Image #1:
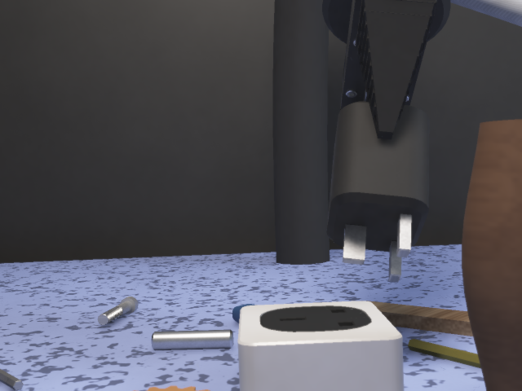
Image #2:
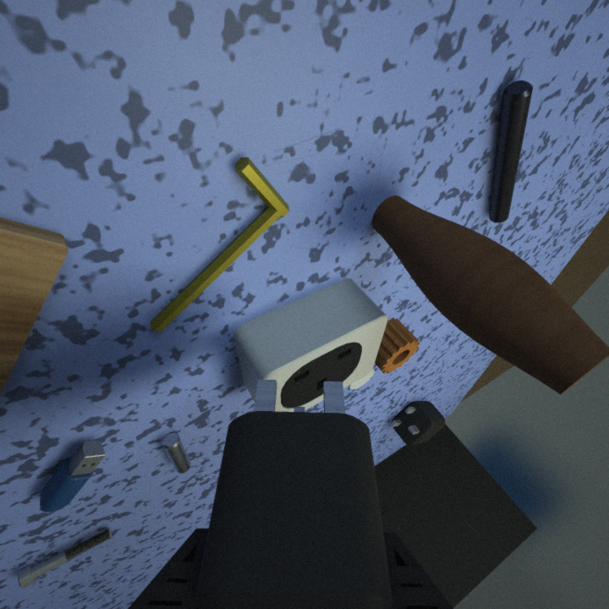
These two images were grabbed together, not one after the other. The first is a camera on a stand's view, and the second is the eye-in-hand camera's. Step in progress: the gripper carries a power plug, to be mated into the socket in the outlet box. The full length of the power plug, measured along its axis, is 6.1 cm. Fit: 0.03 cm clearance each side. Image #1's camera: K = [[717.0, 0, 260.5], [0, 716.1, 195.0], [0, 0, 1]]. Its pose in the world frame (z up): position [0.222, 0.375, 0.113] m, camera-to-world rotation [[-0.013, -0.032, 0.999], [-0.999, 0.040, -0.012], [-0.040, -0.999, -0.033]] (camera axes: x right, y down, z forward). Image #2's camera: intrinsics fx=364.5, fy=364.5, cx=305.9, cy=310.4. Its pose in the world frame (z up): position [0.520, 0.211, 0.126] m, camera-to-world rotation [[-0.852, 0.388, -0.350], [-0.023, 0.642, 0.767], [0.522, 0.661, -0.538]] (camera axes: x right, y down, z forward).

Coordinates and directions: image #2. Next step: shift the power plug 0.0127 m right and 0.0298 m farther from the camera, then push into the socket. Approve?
No. Swing the power plug's tail end 27° right and 21° farther from the camera, pivoting on its leading end. Turn it 3° counterclockwise, as seen from its tail end. Then make that move, and guide it straight in.
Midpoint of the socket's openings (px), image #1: (314,317)
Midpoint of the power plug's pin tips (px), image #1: (373,264)
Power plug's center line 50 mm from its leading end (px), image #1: (378,153)
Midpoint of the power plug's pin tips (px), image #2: (299,400)
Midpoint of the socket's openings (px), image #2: (322,376)
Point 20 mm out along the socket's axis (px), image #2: (348,412)
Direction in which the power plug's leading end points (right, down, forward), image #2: [0.01, -0.65, 0.76]
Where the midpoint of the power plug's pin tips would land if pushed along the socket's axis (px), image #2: (279,369)
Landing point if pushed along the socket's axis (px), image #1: (374,303)
